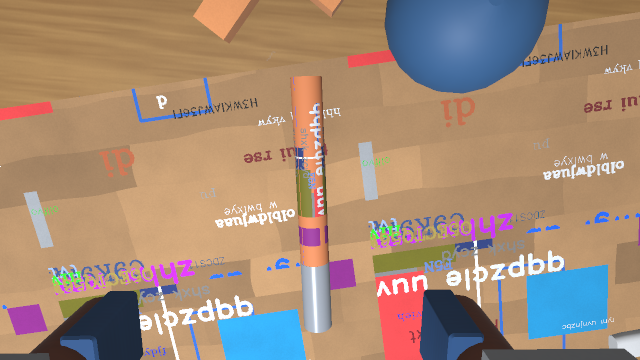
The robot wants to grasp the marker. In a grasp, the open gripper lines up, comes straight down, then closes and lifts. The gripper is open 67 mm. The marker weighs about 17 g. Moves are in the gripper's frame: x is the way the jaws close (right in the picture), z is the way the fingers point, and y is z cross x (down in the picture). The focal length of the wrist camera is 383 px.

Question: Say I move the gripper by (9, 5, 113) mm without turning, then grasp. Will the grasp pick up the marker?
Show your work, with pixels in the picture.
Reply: Open fingertips: (252, 208) and (378, 208)
Their height above the table: 13 mm
Way in: clear.
The fingers overlap it by 3 mm from their tips.
They meet a corner or a slope.
That's too steep for friction to hold.
Answer: No

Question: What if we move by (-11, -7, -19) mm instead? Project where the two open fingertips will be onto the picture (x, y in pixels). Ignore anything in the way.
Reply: (36, 348) and (395, 345)

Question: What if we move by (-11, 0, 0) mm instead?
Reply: (92, 323) and (373, 321)
